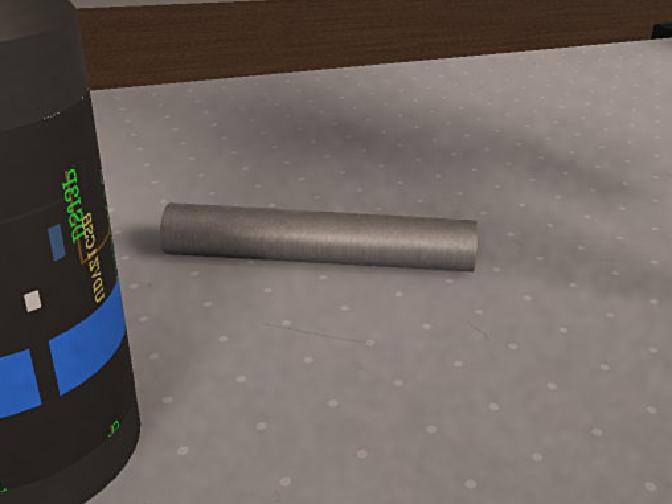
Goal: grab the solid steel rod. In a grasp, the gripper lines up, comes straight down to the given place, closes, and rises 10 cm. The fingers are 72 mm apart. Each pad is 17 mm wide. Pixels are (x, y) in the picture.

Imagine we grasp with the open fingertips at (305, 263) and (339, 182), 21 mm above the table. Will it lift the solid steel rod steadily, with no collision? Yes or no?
No
